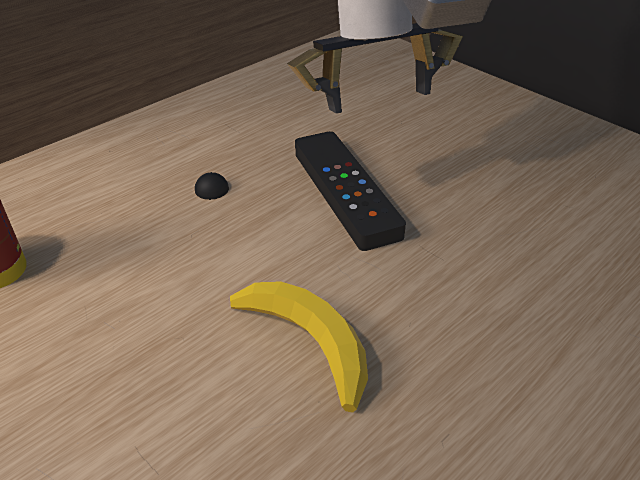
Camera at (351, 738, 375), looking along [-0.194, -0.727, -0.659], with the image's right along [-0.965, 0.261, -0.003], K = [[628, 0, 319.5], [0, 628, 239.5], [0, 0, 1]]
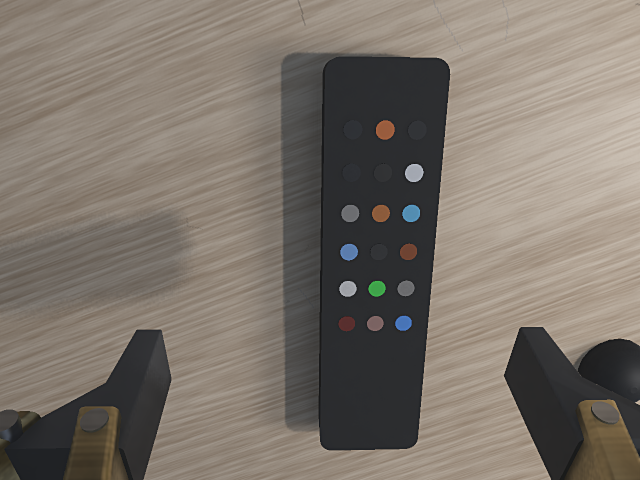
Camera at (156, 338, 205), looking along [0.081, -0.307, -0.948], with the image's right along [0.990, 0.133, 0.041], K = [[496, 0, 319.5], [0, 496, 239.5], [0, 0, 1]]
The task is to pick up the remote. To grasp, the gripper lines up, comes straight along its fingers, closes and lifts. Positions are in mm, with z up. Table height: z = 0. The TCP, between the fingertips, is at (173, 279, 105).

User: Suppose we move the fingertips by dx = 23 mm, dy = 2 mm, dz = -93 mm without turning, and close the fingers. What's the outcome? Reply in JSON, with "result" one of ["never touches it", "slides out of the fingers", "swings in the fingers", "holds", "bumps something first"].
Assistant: {"result": "holds"}

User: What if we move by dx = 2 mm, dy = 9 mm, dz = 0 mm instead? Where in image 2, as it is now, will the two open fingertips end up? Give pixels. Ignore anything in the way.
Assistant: (177, 319) and (529, 317)

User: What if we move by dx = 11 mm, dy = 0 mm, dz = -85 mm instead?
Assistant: (249, 241) and (450, 241)
